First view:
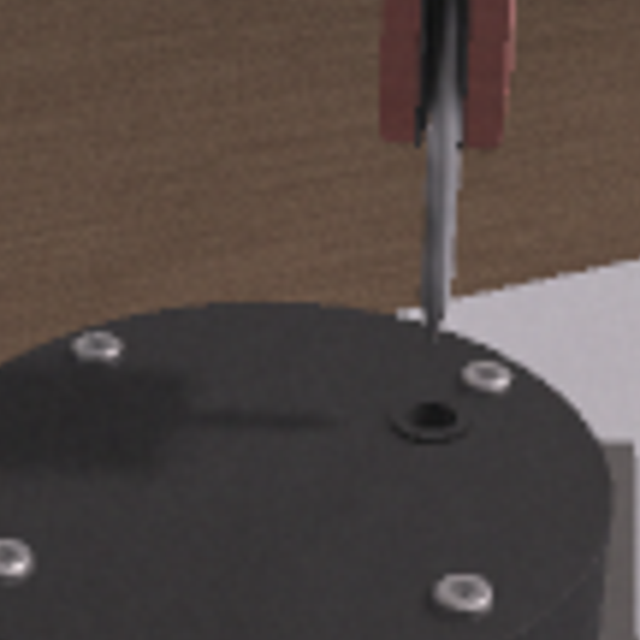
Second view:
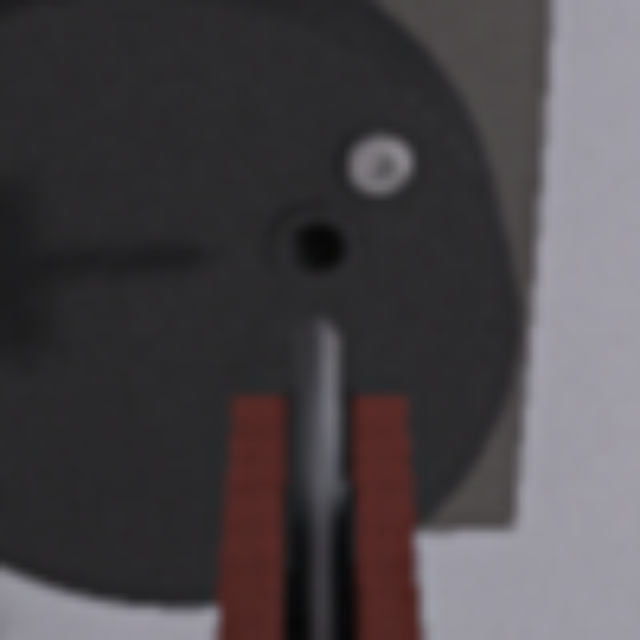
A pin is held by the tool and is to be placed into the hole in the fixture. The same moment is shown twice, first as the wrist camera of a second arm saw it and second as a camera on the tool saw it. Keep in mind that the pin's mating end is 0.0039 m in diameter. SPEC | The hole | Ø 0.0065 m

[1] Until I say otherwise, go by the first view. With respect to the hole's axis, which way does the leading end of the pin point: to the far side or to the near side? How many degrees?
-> 0°
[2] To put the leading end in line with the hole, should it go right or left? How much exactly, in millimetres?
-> 0.3 mm right
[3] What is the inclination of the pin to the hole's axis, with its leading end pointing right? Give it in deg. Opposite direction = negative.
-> -1
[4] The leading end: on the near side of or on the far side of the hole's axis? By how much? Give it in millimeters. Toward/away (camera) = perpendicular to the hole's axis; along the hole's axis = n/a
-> 0.7 mm to the near side
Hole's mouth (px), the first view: (431, 416)
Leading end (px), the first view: (432, 339)
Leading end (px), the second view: (314, 308)
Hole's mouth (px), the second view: (317, 248)
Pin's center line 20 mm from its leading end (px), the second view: (317, 421)
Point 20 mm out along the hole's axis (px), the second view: (317, 346)
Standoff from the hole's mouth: 11.6 mm
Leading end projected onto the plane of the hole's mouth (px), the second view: (315, 253)
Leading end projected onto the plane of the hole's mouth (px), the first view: (428, 419)
